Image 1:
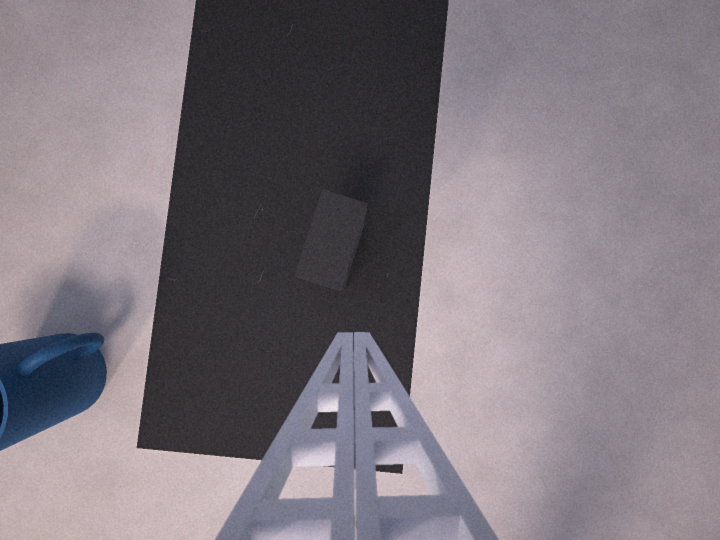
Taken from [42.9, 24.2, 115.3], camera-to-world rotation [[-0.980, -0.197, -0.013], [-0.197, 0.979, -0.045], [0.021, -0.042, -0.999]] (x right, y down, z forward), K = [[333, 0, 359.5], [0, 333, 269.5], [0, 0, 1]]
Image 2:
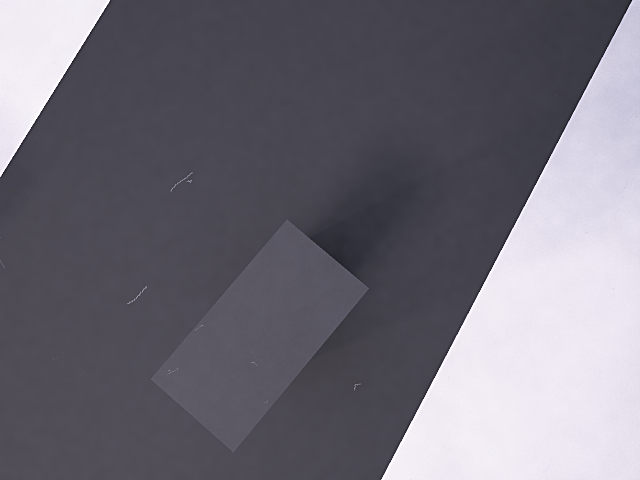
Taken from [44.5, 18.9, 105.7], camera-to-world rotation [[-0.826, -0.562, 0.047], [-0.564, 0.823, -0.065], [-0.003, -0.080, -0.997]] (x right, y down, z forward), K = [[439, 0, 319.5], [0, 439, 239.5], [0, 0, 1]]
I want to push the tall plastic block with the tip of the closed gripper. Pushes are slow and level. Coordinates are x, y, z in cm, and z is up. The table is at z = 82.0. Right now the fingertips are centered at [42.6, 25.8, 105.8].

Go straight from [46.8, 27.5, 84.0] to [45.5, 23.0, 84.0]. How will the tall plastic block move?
It slides along with almost no turn.
